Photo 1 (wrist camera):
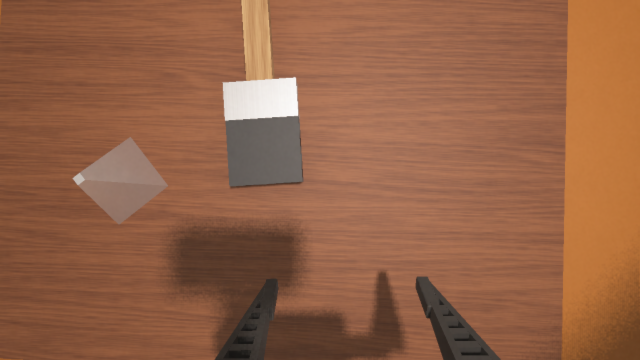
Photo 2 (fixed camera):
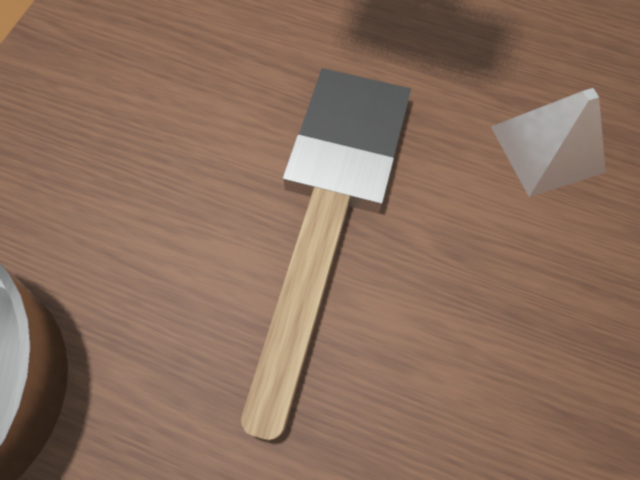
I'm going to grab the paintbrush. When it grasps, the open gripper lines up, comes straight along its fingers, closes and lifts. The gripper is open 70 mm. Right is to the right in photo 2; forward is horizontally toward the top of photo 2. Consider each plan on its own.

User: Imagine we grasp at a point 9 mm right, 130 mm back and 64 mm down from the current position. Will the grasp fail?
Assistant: No

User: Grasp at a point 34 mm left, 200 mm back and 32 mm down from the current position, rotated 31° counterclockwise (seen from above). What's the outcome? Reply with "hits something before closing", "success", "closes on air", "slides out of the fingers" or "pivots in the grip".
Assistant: closes on air

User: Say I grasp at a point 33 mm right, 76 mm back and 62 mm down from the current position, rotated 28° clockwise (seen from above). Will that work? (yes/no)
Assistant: no

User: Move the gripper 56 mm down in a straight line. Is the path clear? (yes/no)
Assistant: yes

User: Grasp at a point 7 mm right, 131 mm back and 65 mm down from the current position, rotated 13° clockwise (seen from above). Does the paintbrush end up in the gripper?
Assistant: Yes

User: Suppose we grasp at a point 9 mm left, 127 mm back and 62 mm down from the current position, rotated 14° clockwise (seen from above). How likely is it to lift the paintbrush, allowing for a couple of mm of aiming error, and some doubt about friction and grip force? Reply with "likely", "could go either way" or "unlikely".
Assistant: could go either way

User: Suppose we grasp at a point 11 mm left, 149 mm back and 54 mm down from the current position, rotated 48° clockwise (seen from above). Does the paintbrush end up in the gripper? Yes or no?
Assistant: No

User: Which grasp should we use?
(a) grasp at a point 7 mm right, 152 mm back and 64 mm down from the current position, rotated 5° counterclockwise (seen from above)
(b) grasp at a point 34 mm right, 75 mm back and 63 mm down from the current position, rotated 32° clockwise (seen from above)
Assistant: (a)

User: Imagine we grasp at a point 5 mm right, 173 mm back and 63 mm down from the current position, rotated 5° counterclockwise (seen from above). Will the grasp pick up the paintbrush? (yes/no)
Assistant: yes

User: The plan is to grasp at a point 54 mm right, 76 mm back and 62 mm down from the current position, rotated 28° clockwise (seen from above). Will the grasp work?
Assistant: No

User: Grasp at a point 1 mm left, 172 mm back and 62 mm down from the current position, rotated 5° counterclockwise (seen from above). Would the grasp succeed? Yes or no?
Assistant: Yes

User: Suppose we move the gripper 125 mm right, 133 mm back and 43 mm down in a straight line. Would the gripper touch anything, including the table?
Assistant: Yes

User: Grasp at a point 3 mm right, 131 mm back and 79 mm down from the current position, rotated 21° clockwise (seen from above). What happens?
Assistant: A finger hits the table on the way in.

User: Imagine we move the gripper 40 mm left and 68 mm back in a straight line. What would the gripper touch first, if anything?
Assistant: Nothing

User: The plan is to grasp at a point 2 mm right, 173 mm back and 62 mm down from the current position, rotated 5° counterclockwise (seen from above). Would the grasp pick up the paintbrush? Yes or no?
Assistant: Yes
